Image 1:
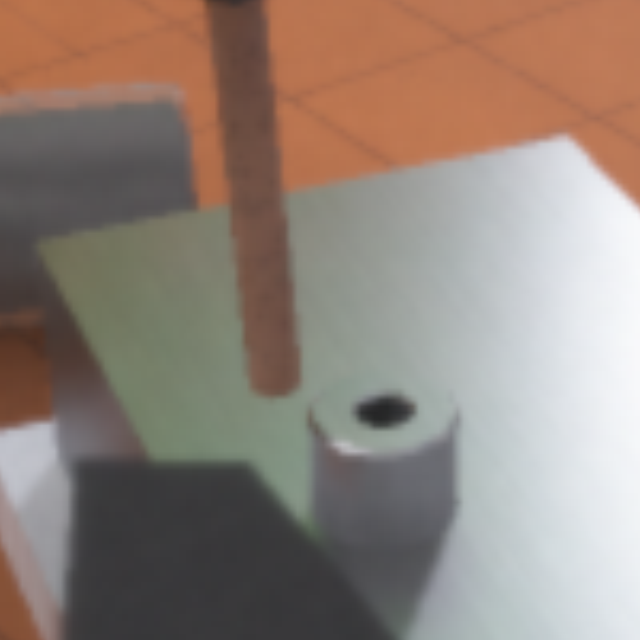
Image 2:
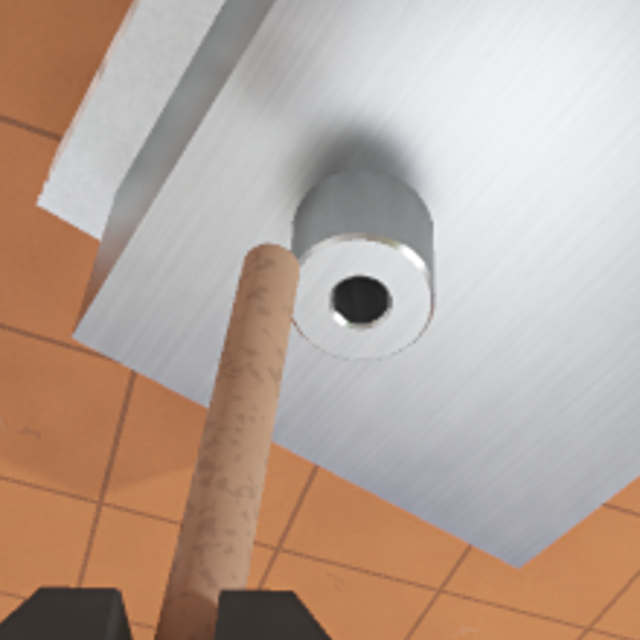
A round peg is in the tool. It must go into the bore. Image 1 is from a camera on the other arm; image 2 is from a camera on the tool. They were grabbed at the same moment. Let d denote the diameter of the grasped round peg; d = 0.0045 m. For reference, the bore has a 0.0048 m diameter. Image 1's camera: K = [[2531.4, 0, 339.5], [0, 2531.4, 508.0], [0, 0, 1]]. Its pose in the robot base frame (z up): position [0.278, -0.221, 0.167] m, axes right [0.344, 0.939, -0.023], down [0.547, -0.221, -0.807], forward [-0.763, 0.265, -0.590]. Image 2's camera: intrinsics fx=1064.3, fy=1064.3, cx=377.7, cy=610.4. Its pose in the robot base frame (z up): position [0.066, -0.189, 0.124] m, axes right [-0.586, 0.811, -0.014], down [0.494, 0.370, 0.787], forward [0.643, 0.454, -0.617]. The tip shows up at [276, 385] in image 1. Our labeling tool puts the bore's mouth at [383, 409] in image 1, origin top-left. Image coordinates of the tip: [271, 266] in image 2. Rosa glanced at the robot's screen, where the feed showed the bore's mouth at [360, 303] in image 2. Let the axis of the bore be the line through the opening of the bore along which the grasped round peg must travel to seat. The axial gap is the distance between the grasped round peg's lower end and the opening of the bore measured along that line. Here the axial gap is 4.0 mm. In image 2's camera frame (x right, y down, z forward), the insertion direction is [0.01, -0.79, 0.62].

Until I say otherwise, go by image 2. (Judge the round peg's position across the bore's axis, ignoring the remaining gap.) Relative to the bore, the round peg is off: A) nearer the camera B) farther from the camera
A

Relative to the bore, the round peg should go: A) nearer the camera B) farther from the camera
B

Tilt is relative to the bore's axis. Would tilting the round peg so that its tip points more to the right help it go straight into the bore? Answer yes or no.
no

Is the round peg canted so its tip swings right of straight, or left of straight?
Right

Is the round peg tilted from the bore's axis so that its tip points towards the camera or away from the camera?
away

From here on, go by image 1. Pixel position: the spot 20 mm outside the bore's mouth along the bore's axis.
[380, 200]

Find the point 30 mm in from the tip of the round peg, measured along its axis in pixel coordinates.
[241, 56]

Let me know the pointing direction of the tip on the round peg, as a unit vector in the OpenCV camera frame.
[0.07, 0.80, 0.60]

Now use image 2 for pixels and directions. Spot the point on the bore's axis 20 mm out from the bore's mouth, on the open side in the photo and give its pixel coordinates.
[353, 469]

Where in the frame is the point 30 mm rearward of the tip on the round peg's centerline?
[214, 546]

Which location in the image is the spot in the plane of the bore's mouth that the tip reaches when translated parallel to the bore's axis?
[275, 237]

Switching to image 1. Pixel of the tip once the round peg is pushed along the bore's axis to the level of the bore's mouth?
[277, 425]

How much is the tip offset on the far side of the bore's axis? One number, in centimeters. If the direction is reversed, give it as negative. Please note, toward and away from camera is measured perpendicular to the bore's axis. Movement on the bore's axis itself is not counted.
-0.19
